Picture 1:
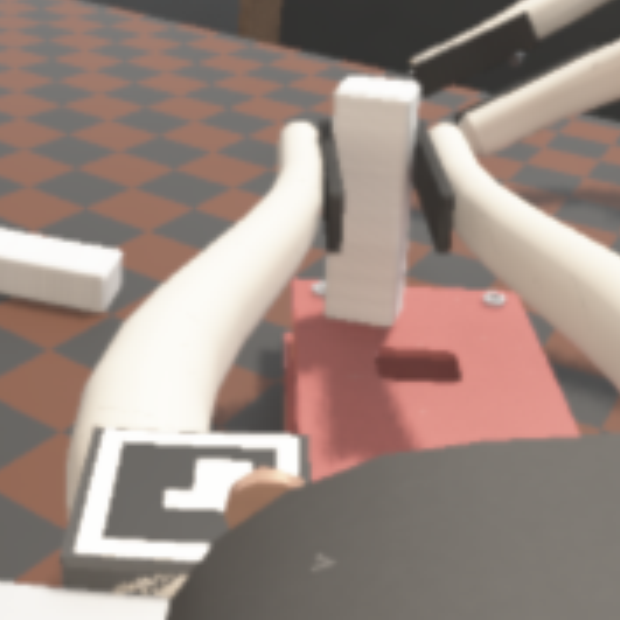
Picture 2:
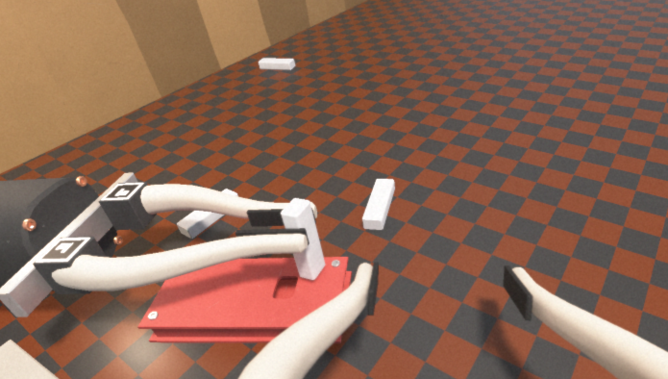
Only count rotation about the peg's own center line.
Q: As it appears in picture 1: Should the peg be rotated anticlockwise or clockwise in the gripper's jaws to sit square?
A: Anticlockwise
